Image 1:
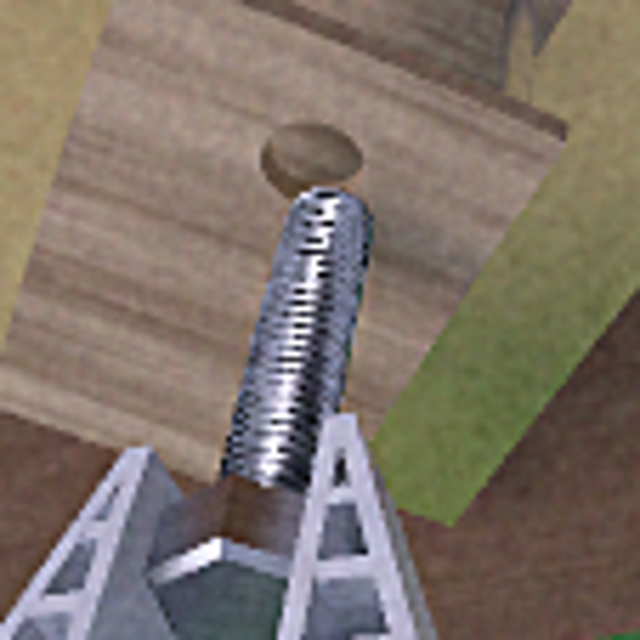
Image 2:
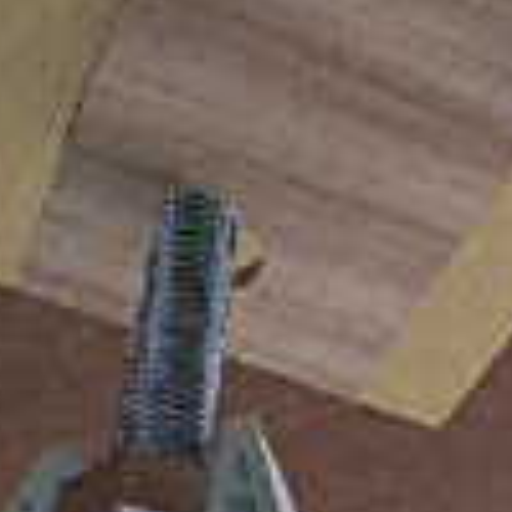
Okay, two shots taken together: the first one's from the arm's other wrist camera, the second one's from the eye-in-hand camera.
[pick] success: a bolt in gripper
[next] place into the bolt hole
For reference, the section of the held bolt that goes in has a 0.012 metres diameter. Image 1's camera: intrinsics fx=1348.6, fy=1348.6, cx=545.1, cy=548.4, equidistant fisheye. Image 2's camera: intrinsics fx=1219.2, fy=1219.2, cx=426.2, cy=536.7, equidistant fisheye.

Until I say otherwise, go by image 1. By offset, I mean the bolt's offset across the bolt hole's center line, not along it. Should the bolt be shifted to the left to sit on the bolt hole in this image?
Yes
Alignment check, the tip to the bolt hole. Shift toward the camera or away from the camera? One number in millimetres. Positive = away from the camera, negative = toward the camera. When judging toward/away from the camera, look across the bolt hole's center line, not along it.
-7
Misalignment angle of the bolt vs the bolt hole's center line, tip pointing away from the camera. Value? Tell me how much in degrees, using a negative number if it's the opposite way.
0
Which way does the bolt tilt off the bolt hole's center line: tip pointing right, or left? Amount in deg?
0°
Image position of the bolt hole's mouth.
(312,164)
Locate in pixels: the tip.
(331,221)
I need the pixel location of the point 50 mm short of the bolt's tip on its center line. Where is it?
(264,514)
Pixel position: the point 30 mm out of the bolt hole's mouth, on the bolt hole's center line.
(270,320)
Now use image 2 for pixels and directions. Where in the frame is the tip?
(198,219)
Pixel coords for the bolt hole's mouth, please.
(218,256)
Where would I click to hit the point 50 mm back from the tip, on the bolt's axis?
(156,484)
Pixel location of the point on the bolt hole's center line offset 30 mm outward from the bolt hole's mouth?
(198,399)
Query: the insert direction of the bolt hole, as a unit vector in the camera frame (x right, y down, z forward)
[-0.03, -0.79, 0.62]
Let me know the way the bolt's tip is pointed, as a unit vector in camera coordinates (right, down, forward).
[-0.03, -0.79, 0.62]
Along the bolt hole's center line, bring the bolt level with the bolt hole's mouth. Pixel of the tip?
(199,213)
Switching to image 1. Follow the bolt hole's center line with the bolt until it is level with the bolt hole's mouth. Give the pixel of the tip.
(333,214)
